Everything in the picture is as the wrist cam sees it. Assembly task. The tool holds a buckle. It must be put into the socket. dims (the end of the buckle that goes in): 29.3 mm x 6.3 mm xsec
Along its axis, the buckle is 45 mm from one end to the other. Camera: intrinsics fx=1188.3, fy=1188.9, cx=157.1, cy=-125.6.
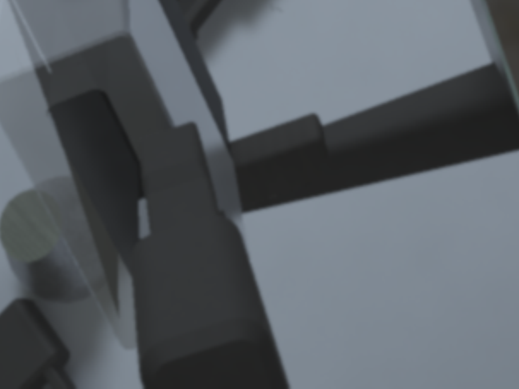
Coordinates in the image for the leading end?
[202, 240]
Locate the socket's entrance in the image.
[125, 201]
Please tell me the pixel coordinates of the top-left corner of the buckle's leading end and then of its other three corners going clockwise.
[137, 138], [195, 120], [265, 339], [209, 356]
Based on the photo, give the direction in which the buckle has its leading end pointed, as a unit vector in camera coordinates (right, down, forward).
[-0.06, -0.17, 0.98]
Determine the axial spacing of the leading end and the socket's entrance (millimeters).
10.9 mm
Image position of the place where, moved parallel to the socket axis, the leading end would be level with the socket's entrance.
[195, 180]
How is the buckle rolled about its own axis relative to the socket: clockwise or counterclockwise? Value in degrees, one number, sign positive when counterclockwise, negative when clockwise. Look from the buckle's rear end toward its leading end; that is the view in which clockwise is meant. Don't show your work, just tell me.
-6
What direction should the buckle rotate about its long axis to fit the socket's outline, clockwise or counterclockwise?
counterclockwise
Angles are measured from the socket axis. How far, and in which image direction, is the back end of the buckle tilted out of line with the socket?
2° to the right
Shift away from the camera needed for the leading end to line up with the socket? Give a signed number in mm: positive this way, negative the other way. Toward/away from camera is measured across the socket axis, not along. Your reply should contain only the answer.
2.1
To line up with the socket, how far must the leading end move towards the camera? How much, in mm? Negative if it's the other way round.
-2.1
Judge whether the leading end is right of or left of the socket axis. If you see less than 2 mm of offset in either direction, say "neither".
right
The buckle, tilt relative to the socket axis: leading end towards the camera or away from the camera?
away
